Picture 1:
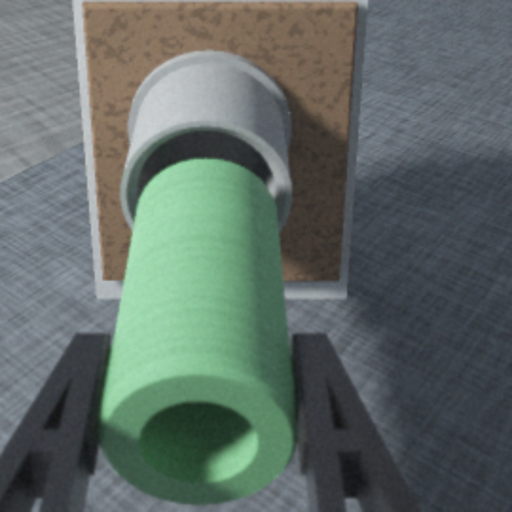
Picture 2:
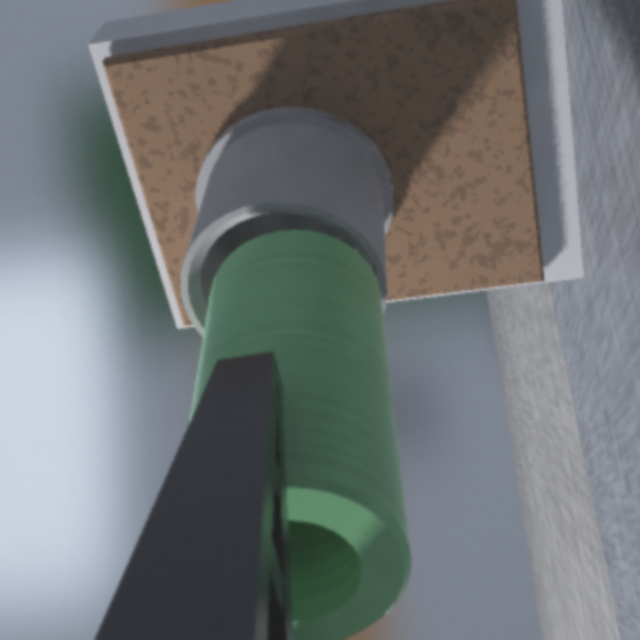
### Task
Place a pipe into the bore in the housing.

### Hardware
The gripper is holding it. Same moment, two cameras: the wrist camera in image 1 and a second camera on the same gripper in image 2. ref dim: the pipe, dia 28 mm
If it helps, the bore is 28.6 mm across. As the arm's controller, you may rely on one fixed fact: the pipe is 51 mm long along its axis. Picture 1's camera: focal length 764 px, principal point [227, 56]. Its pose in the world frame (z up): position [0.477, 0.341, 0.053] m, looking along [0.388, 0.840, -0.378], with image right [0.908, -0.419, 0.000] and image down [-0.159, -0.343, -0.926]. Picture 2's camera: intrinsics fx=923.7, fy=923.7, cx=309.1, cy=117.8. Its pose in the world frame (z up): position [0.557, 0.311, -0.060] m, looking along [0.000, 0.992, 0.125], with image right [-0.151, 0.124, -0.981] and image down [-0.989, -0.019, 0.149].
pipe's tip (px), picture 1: [207, 218]
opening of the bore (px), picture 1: [206, 197]
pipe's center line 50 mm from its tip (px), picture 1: [198, 437]
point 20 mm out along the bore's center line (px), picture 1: [202, 258]
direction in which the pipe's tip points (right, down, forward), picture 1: [0.00, -0.42, 0.91]
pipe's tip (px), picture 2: [295, 302]
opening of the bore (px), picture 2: [283, 291]
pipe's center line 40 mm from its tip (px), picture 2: [291, 496]
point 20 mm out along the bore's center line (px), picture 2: [273, 372]
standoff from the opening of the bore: 4 mm
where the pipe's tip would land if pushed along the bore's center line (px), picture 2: [297, 288]
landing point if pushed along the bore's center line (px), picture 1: [207, 207]

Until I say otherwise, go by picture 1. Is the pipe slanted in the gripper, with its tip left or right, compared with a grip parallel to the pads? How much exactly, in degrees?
0°

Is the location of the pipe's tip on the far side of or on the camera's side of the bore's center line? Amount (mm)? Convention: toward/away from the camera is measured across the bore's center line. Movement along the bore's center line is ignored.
far side, 2 mm

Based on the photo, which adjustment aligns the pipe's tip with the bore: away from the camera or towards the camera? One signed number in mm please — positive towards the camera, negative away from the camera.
2

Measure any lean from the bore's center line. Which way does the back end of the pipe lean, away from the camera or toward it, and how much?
Away from the camera, 3 degrees.

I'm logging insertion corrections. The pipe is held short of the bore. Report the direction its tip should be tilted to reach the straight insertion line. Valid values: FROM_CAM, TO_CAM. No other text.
FROM_CAM

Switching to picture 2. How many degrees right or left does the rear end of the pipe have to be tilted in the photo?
3° left.

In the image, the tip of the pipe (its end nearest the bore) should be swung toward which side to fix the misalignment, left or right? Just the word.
right

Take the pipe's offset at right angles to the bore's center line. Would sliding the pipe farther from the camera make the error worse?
No

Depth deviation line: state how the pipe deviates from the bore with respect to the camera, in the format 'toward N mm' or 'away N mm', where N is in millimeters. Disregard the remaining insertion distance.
toward 1 mm
